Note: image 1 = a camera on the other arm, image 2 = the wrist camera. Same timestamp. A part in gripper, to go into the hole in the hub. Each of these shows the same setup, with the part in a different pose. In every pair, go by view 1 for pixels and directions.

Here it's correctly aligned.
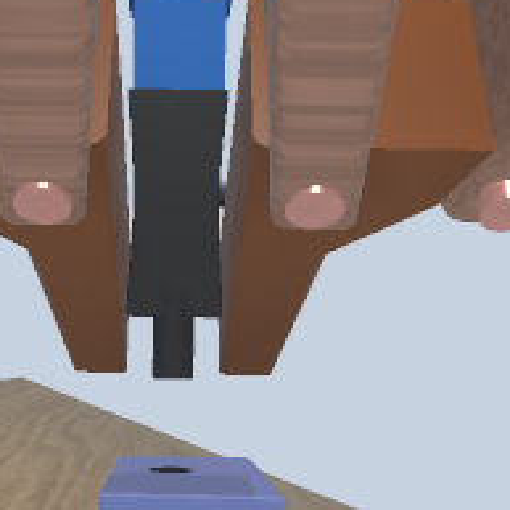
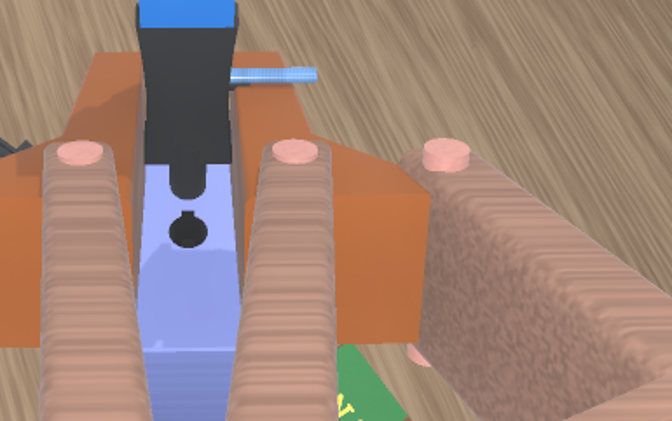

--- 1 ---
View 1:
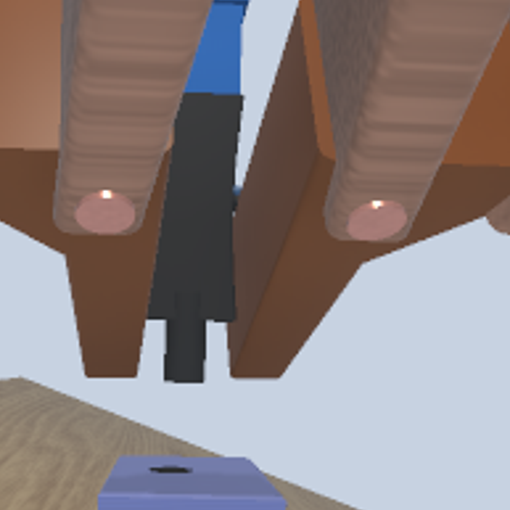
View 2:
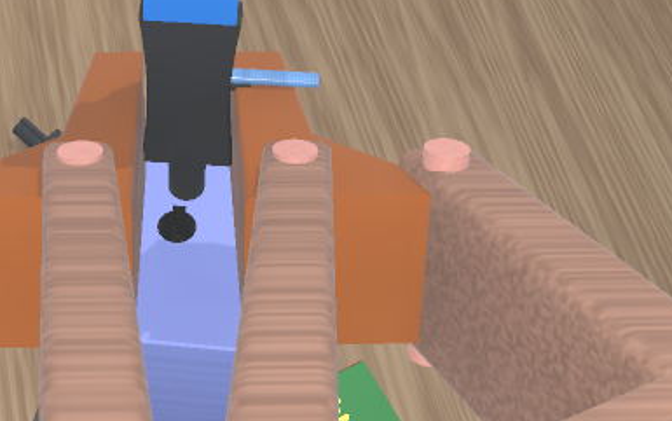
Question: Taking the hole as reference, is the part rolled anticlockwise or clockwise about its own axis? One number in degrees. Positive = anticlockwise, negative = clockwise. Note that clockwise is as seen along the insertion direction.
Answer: 3
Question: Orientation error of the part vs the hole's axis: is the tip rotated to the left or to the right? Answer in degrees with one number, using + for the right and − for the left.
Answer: -1
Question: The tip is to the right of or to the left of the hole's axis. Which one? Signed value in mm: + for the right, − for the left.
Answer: 1.4
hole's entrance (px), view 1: (170, 470)
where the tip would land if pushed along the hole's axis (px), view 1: (182, 471)
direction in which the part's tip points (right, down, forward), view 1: [-0.03, 1.00, 0.06]

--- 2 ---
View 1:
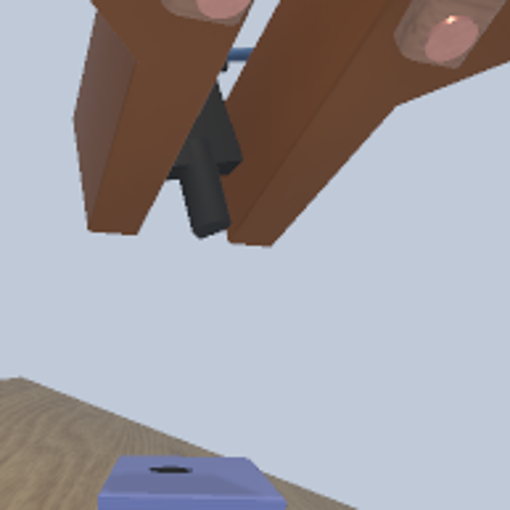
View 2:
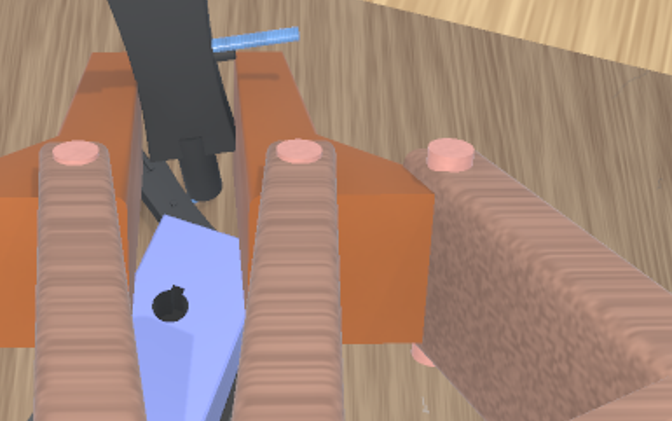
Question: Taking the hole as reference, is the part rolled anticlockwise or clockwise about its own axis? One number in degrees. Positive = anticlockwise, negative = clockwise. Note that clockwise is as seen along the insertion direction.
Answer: 22
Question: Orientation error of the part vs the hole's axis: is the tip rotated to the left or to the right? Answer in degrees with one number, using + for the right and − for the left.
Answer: 15
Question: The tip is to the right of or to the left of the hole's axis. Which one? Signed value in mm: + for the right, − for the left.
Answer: 4.3
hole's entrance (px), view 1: (170, 470)
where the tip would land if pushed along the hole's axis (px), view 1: (206, 467)
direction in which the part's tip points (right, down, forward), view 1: [0.23, 0.97, -0.09]

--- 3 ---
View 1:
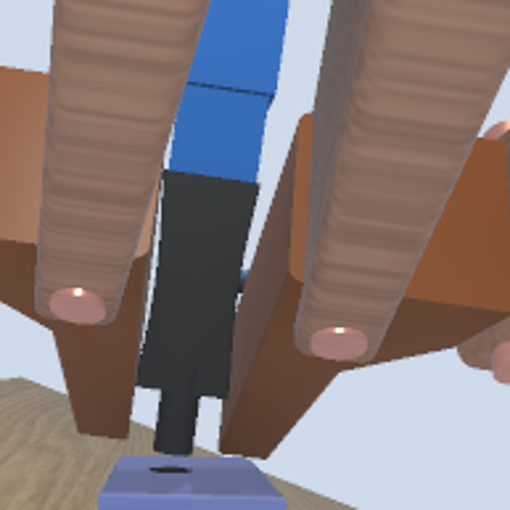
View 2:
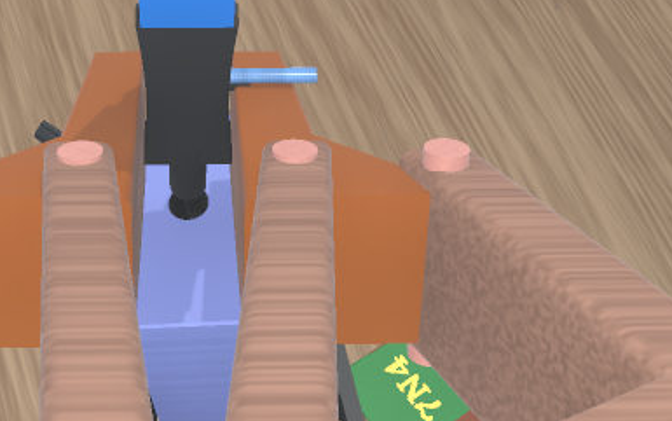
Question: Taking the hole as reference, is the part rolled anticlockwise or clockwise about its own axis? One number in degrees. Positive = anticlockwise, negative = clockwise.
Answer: 1
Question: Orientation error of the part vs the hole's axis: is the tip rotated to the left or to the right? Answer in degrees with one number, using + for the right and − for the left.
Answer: -7
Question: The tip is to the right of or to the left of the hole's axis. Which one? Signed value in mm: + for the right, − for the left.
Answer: 0.1
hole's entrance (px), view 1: (170, 470)
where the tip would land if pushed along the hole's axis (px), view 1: (171, 468)
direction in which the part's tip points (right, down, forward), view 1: [-0.14, 0.99, 0.07]
